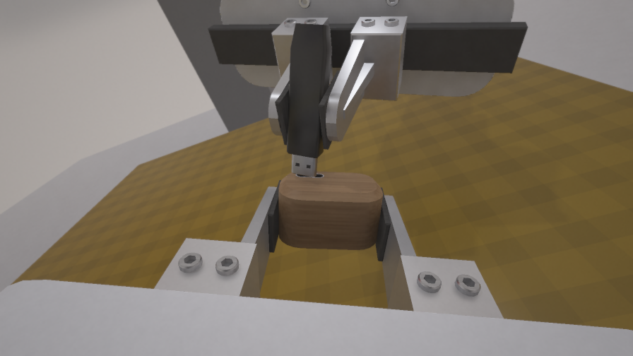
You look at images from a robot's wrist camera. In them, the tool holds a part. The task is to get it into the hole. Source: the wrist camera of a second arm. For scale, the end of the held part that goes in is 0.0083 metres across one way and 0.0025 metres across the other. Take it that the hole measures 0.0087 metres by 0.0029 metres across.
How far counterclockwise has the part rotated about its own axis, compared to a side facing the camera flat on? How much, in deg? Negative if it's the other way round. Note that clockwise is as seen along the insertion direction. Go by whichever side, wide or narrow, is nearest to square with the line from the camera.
-19

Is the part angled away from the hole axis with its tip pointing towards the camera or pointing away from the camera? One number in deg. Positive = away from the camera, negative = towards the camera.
0

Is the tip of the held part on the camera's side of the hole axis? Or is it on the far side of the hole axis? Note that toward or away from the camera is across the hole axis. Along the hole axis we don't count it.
camera's side

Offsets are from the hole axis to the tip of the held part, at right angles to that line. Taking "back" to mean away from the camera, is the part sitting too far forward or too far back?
too far forward

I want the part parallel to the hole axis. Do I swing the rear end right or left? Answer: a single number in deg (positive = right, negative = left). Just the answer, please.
-1

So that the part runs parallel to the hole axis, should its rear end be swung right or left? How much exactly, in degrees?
left, 1°

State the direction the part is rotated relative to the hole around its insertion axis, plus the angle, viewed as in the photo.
clockwise, 19°

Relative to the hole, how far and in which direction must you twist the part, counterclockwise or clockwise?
Twist it 19° counterclockwise.
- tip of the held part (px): (303,174)
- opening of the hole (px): (309,175)
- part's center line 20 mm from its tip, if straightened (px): (305,110)
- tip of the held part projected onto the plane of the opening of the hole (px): (303,179)
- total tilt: 1°
